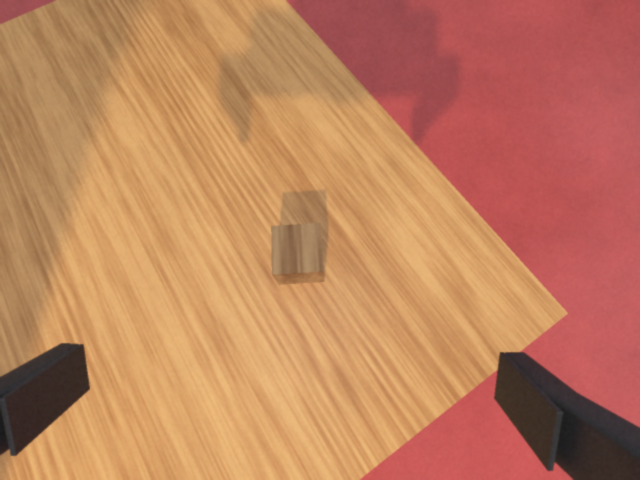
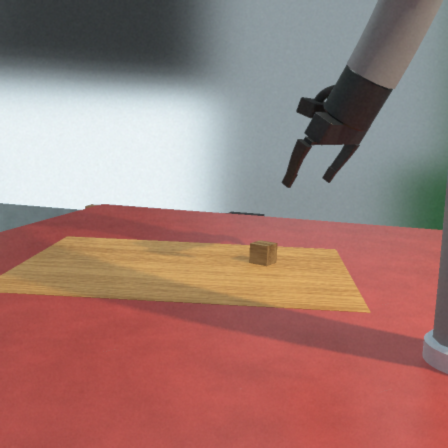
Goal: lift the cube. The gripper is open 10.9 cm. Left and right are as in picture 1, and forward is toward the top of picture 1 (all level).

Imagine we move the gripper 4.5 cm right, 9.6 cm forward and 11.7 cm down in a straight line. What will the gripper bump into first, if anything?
The cube
